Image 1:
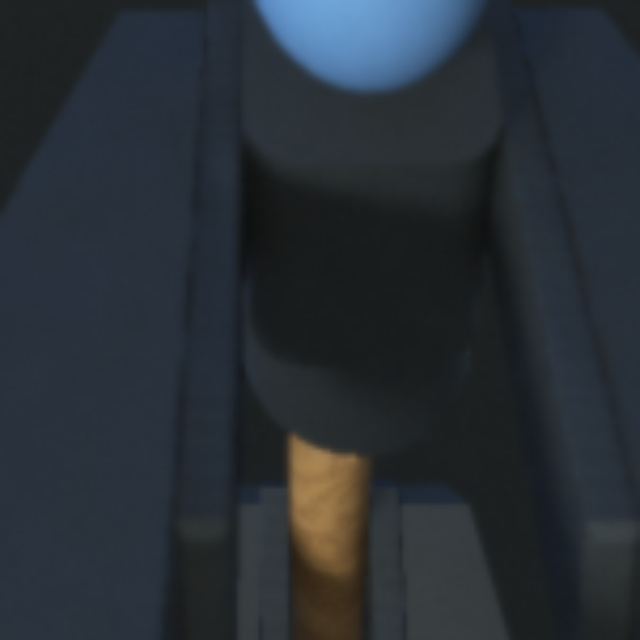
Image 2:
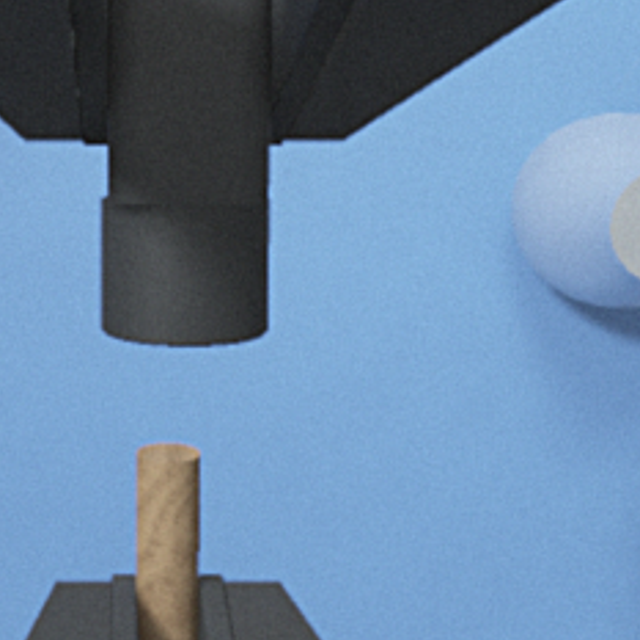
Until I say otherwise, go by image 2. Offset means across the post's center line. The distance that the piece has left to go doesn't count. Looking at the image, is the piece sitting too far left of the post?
No
